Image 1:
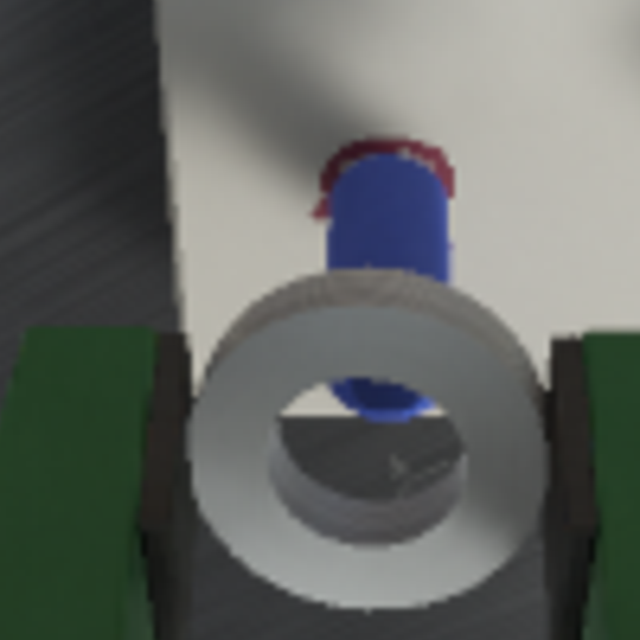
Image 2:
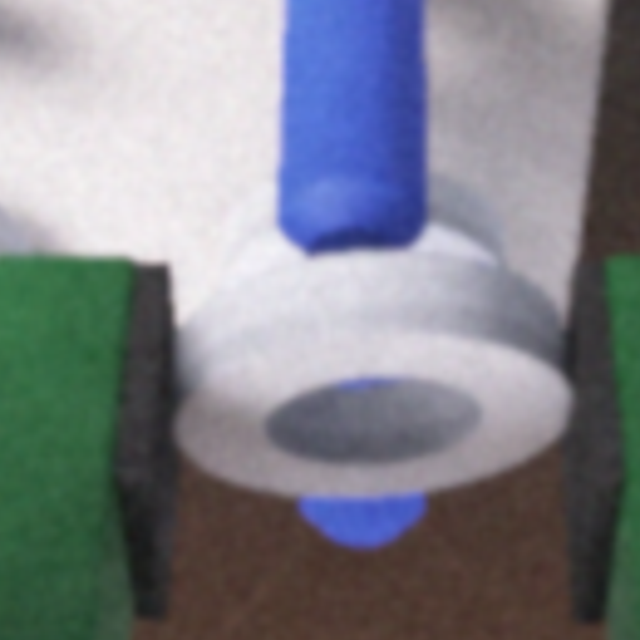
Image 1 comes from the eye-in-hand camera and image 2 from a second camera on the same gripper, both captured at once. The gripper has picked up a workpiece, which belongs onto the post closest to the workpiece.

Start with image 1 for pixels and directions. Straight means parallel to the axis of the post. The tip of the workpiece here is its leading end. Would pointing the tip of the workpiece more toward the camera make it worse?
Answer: No
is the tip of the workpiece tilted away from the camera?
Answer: yes
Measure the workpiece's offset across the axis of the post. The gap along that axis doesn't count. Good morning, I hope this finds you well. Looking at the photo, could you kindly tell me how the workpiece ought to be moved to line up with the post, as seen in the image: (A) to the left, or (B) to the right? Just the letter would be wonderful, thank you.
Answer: B
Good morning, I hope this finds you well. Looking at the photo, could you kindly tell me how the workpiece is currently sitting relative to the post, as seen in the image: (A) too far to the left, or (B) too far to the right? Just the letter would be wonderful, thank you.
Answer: A
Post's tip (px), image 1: (388, 383)
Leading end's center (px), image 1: (372, 420)
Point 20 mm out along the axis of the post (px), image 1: (388, 580)
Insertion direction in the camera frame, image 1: [0.02, -0.55, 0.83]
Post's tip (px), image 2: (351, 250)
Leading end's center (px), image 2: (367, 340)
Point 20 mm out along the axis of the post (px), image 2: (346, 563)
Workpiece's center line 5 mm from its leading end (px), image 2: (373, 419)
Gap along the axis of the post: 5.5 mm
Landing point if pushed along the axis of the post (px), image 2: (368, 259)
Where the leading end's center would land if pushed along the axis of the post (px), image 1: (373, 371)
